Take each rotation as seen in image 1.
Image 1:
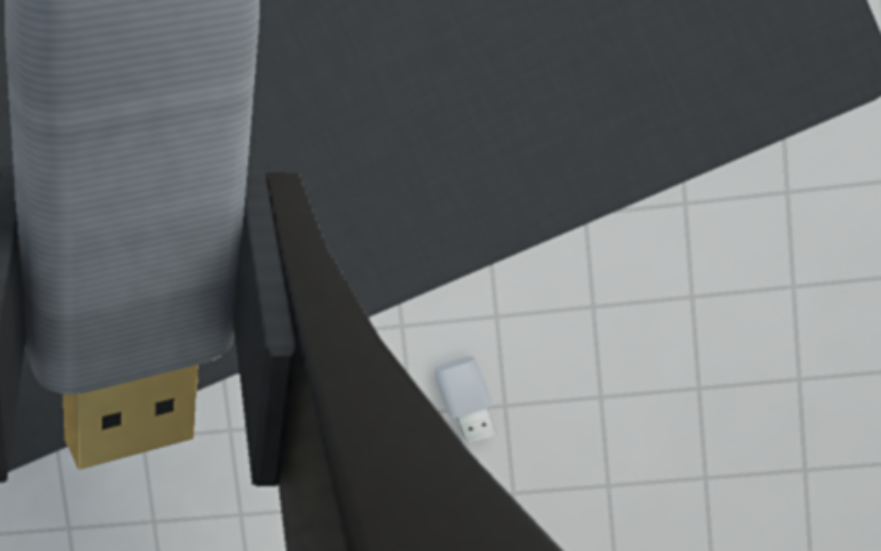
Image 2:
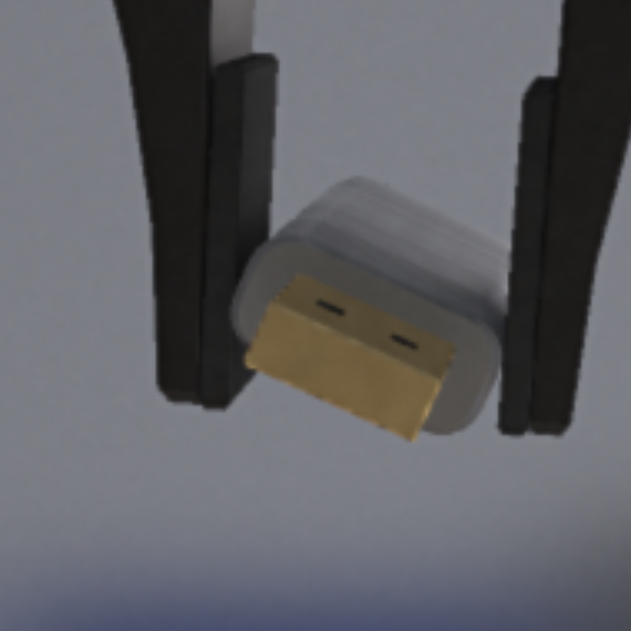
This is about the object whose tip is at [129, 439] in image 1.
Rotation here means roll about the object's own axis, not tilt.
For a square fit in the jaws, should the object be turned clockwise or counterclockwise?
Clockwise
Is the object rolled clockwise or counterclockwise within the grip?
Counterclockwise
